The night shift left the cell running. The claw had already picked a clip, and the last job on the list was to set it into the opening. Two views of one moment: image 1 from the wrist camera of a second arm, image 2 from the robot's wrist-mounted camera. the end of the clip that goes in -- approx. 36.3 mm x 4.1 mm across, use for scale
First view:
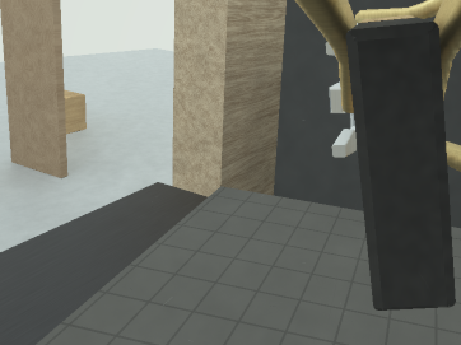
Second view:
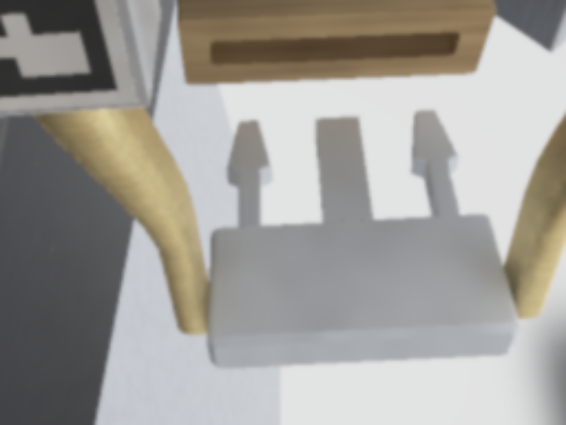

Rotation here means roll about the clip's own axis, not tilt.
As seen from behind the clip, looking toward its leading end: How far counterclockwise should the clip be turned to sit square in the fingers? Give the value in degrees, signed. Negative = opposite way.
0.0
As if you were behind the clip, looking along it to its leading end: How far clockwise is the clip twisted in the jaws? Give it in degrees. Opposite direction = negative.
0.0
